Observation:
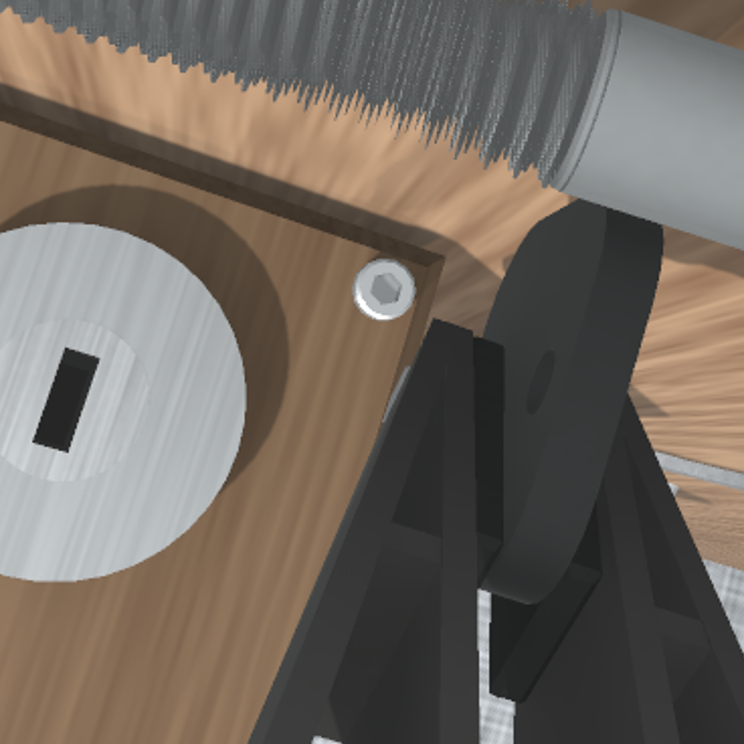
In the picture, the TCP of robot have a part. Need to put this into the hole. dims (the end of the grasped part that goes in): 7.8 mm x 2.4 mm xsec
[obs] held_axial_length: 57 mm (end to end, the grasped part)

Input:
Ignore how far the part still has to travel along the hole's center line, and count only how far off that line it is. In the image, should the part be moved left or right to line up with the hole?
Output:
Left
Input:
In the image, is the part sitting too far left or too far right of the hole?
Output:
Right
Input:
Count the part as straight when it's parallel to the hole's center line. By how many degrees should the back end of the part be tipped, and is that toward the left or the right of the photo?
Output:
3°, toward the right.
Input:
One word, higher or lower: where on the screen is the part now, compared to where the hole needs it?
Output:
lower
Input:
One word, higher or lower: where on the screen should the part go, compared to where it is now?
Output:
higher
